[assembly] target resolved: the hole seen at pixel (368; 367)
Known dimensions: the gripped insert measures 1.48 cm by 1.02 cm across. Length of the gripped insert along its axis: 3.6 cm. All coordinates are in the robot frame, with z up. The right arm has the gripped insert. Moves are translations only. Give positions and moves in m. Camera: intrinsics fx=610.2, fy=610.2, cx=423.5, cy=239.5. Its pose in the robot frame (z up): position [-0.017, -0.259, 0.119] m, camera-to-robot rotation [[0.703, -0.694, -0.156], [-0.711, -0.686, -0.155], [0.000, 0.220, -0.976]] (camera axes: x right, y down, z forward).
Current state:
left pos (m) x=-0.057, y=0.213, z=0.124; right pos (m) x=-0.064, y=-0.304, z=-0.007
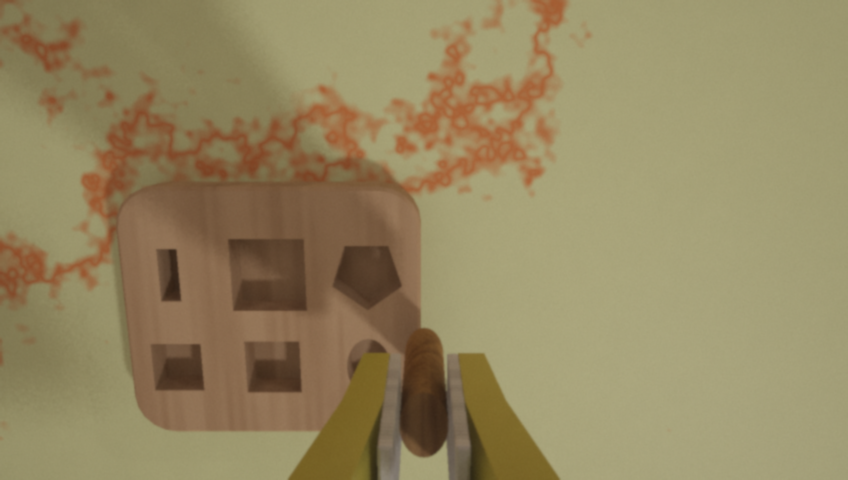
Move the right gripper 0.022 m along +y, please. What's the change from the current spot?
x=0.000, y=0.022, z=0.000
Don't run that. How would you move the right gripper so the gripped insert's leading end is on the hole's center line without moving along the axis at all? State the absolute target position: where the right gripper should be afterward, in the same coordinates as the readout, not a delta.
x=-0.080, y=-0.298, z=-0.007
